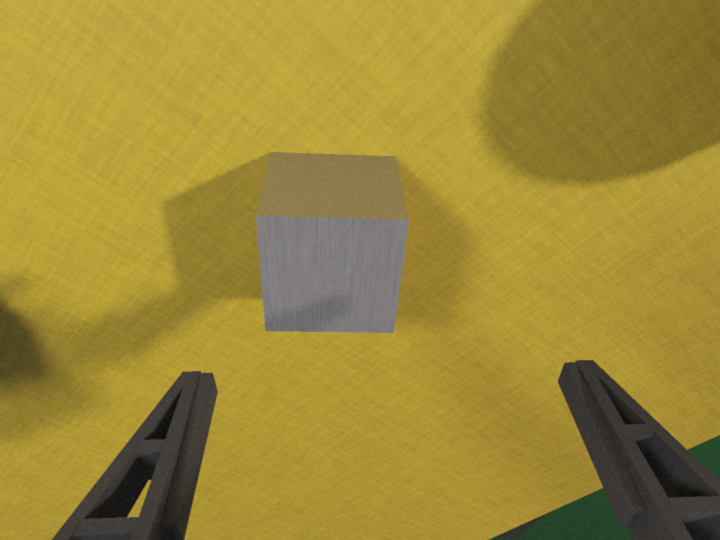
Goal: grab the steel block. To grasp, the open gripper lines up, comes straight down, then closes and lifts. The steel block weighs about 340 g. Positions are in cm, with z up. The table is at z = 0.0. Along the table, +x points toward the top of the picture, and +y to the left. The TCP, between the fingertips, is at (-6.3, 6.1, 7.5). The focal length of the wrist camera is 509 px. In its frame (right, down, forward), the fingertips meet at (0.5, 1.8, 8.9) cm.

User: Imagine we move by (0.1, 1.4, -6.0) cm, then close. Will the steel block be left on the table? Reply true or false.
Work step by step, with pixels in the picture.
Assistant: Open fingertips: (204, 201) and (431, 197)
Their height above the table: 1.5 cm
Way in: clear.
The fingers overlap it by 1.8 cm from their tips.
Width at the pads: 3.4 cm
Once gripped, the pads press on it head-on.
Weight: about 340 g
Center of mass: (331, 241), 1.3 cm horizontally from the middle of where it's gripped
The pads can hold that.
Answer: false
